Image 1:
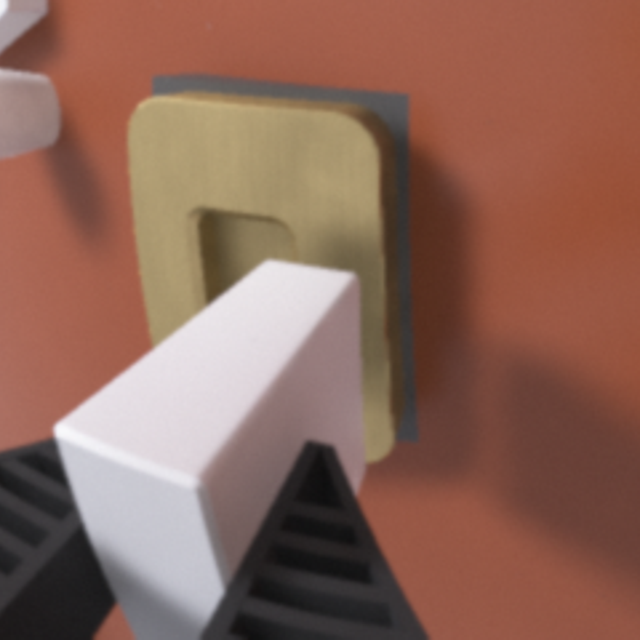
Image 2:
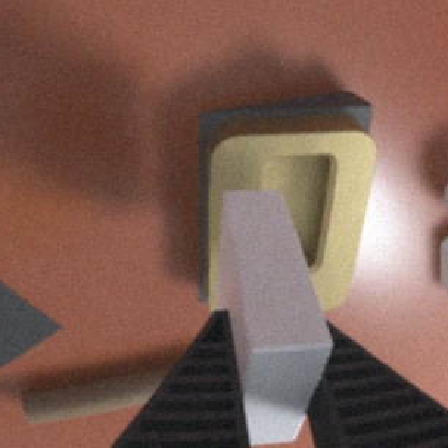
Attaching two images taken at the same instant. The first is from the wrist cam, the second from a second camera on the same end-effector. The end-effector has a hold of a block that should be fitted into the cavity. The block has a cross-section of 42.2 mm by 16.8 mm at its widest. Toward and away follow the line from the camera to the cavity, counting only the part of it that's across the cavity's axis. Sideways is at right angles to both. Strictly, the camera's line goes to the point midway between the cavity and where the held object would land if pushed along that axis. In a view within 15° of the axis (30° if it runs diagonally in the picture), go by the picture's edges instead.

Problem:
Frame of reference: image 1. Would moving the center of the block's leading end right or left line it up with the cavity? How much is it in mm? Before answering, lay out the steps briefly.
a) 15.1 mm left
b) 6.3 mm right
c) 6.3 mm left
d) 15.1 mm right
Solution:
Leading end at (316, 373), cavity at (248, 327)
Gap along the axis ≈ 11.8 mm
Pushed straight in, it lands at (334, 343)
Its miss has a component of 78.2 px right
Scale that way ≈ 5.19 px/mm
Offset = 78.2 / 5.19 = 15.1 mm
Final answer: a
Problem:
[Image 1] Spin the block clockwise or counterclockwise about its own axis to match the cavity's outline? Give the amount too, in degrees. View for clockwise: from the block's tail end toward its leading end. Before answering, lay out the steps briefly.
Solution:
Across its leading end, its midline runs from (275, 365) to (358, 380)
Matched to the cavity, that would run from (276, 366) to (358, 379)
So it's rolled about 2° clockwise
Final answer: Counterclockwise, 2 degrees
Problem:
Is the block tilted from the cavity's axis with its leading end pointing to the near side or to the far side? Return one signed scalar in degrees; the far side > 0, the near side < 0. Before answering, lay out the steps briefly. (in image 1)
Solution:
Leading end at (316, 373)
50 mm back along its center line: (191, 564)
If it were straight, that would be at (193, 575)
The difference has a component of 7.6 px to the near side
At about 3.92 px/mm, that's 7.6 / 3.92 = 1.9 mm
Its tail end leans asin(1.9 / 50) = 2° that way, so its leading end points to the far side
Final answer: 2
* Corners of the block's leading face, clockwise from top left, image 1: (269, 262), (355, 276), (363, 466), (285, 452)
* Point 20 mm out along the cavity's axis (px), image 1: (203, 375)
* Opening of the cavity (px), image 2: (295, 221)
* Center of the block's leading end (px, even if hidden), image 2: (246, 245)
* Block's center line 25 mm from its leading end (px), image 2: (257, 305)
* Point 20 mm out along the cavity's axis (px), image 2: (310, 258)
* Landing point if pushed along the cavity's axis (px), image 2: (241, 223)
